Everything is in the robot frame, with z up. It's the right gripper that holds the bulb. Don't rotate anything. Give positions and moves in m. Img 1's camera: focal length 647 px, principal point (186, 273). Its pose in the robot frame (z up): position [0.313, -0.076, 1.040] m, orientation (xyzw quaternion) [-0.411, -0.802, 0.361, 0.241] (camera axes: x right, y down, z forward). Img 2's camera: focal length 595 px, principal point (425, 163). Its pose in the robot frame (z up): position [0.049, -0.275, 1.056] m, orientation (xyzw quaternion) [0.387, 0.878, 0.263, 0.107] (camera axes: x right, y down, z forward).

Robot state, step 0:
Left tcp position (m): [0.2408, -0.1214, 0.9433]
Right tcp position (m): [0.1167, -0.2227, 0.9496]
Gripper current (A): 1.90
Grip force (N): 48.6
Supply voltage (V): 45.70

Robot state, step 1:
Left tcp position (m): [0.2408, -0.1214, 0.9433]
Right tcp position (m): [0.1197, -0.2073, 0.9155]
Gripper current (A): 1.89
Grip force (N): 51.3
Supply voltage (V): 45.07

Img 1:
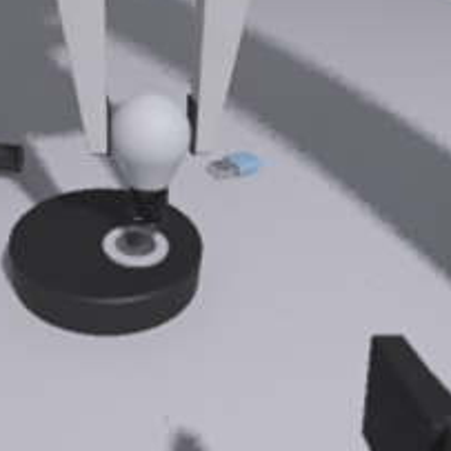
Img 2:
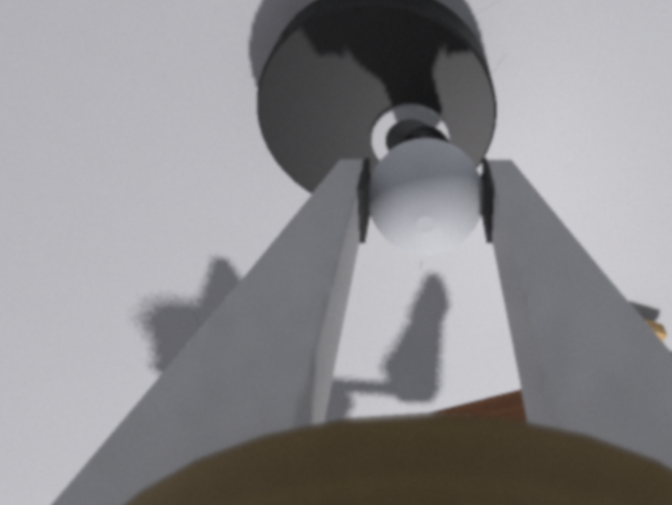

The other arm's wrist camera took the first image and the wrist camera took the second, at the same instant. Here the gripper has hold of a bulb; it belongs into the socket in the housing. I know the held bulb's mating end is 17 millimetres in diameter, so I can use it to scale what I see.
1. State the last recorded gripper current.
1.89 A
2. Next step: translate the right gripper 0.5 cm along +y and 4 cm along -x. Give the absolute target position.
[0.0797, -0.2023, 0.9155]
